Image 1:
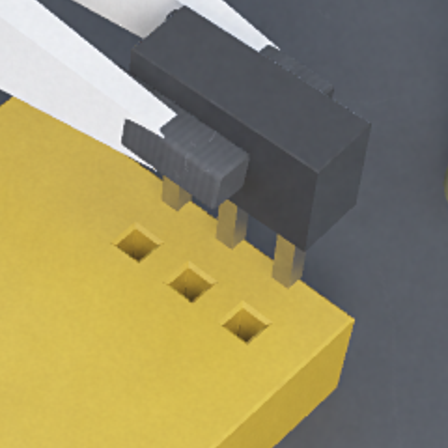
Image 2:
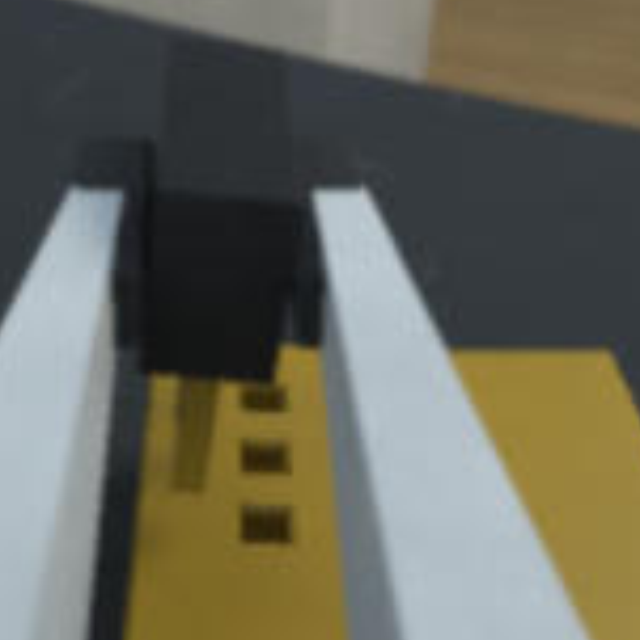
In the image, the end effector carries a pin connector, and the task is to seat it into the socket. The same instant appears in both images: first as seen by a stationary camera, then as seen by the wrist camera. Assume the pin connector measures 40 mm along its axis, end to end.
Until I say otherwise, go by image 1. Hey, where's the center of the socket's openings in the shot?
(190, 281)
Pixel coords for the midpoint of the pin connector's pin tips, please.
(230, 237)
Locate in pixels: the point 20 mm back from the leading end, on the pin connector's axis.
(239, 164)
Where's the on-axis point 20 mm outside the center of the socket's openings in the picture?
(201, 209)
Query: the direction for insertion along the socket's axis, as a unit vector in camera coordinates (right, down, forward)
[0.03, 0.61, 0.79]
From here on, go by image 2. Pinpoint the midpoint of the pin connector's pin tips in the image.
(190, 414)
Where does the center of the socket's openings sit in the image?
(262, 456)
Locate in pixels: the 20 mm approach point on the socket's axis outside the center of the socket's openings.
(279, 318)
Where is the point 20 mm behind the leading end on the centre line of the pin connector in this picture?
(208, 272)
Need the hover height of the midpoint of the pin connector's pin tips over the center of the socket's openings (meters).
0.0050
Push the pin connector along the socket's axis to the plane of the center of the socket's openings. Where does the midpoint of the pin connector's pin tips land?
(187, 447)
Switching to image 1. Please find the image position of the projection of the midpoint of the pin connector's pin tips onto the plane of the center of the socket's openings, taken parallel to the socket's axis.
(227, 255)
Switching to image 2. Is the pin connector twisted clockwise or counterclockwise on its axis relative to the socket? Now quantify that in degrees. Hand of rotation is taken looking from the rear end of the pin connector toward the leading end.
0.6 deg counterclockwise
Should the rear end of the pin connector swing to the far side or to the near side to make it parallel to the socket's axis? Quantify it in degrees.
0.9 deg to the far side
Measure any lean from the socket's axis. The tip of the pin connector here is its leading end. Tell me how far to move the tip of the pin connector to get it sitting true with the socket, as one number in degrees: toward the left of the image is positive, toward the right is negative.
-2.0°
